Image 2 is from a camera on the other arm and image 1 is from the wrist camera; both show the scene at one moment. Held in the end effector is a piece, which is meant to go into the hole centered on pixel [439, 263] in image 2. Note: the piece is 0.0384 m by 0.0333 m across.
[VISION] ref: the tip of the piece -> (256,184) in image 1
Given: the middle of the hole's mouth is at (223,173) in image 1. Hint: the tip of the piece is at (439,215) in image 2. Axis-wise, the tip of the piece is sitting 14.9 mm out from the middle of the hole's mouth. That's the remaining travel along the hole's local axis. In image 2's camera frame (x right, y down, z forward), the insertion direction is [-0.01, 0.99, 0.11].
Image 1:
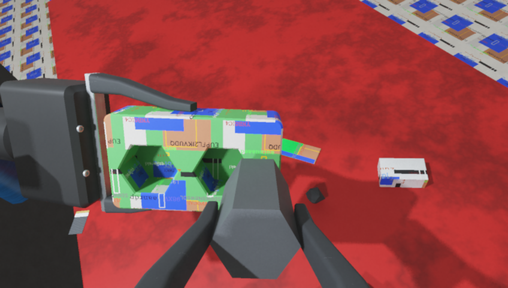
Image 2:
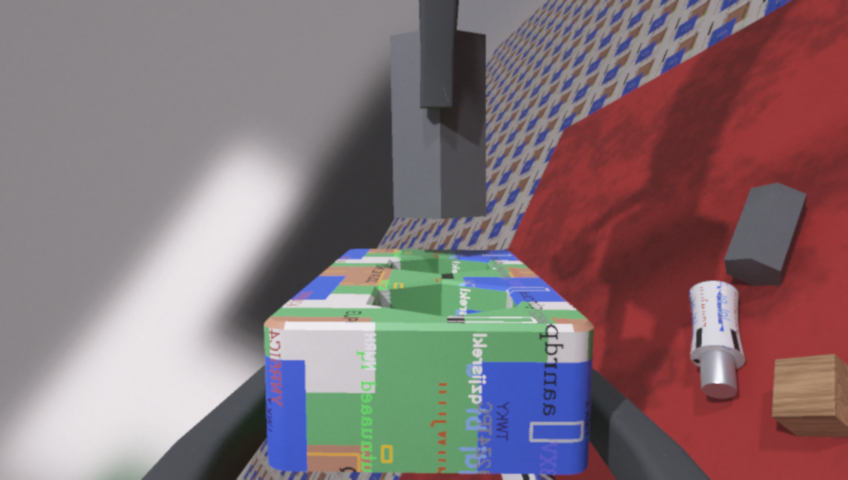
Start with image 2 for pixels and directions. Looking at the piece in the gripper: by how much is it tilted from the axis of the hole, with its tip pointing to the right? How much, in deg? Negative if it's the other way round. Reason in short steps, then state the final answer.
Tip at (439,215)
30 mm back along its center line: (438,134)
If it were straight, that would be at (440,134)
The difference has a component of 1.7 px to the left
At about 2.68 px/mm, that's 1.7 / 2.68 = 0.6 mm
Its tail end leans asin(0.6 / 30) = 1° that way, so its tip points to the right
=> +1
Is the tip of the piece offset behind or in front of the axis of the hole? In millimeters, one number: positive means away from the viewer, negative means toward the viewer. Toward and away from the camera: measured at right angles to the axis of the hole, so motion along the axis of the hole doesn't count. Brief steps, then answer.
Image 2: tip at (439,215), hole at (439,263)
Image 1: tip at (256,184), hole at (223,173)
Let g be the gap along the axis, d the offset away from image 2's camera, and s the offset to the right in image 2
s ≈ -0.3 mm
In image 2 it looks 18.2 mm out along the axis: 0.99 g + 0.16 d = 18.2
In image 1 it looks 21.8 mm across the axis (right is positive): 0.97 d + 0.24 s = 21.8
Solving: g = 14.7 mm, d = 22.5 mm
=> +22.5
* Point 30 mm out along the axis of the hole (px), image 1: (217,193)
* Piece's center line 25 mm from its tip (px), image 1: (256,203)
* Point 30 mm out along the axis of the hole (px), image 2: (440,174)
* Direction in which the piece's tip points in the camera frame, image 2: [0.01, 0.99, 0.11]
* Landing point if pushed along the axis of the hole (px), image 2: (438,254)
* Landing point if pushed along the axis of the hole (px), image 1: (257,174)
